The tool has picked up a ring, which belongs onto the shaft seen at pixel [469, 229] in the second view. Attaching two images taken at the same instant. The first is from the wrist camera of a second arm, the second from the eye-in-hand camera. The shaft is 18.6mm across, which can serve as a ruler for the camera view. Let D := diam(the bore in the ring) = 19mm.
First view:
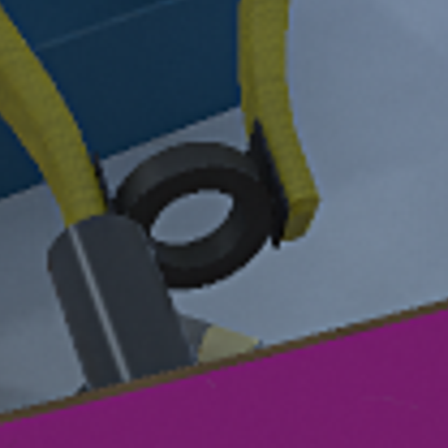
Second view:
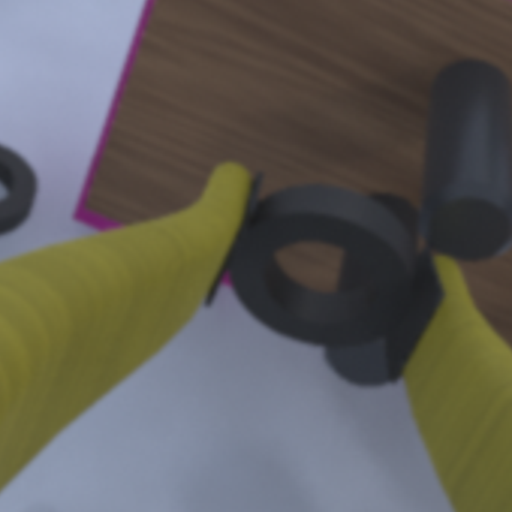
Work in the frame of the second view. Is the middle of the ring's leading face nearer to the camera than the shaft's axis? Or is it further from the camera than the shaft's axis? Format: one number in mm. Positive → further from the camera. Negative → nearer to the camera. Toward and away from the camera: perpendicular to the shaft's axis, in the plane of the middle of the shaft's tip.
2.1
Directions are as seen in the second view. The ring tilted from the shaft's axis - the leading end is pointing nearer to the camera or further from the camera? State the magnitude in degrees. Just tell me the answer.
2° nearer
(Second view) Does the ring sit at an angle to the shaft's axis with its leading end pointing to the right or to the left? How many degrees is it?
1° right
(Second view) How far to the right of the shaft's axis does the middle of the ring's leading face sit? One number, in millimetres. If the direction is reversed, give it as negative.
-24.5
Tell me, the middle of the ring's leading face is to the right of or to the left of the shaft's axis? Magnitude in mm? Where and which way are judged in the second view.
24.5 mm left
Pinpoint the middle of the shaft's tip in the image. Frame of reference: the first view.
(94, 245)
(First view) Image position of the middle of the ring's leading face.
(197, 230)
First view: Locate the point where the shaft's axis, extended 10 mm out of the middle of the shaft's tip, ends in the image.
(81, 209)
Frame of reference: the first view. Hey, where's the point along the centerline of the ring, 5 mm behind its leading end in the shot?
(190, 214)
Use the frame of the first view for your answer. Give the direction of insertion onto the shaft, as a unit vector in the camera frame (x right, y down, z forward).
[0.32, 0.62, -0.71]
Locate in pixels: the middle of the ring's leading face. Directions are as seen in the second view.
(326, 254)
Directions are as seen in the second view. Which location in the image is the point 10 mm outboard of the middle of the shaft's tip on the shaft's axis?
(469, 267)
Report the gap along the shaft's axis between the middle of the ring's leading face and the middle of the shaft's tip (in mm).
8.8
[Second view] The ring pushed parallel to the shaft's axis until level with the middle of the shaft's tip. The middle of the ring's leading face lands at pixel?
(333, 222)
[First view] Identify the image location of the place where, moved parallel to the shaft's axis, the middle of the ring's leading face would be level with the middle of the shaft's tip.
(211, 261)
